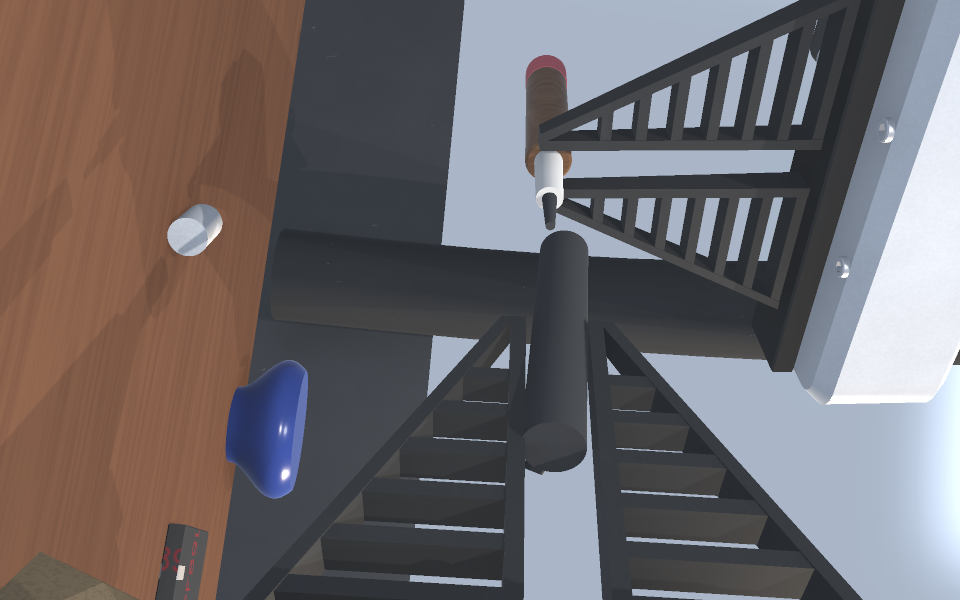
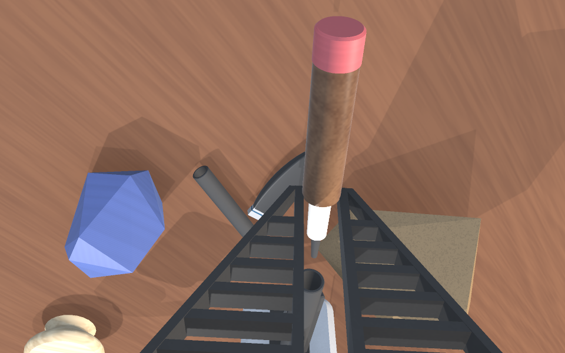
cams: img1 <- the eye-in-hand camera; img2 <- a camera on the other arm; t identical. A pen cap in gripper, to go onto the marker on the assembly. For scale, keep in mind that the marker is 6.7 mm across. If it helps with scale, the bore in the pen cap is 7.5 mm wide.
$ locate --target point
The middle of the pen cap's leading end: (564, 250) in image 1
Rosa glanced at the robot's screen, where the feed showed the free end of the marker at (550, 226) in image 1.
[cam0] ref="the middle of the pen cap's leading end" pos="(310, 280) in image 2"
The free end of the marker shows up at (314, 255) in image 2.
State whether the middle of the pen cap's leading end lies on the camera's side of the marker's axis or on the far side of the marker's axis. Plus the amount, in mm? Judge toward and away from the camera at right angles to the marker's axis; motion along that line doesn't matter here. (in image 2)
2.6 mm to the camera's side

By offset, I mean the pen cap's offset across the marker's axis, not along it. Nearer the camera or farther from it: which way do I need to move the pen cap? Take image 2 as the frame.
Farther from it.

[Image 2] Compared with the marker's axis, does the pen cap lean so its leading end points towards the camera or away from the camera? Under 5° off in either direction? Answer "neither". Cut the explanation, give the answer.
neither

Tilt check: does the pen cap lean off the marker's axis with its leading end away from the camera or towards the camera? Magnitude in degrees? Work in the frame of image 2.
3.0° towards
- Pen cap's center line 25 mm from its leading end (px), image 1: (560, 322)
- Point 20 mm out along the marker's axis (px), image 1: (552, 284)
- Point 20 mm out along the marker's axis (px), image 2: (309, 292)
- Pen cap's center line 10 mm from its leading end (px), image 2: (305, 296)
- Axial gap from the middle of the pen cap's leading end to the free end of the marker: 9.6 mm
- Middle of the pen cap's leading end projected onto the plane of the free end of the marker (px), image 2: (312, 262)
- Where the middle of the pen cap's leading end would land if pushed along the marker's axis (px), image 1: (562, 224)

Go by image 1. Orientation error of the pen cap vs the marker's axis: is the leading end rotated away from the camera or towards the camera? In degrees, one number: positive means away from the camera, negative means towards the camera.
5.1

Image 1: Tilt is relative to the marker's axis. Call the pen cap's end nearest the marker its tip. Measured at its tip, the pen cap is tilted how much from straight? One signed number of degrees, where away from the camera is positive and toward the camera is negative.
+5.1°

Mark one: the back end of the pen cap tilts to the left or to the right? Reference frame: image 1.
left
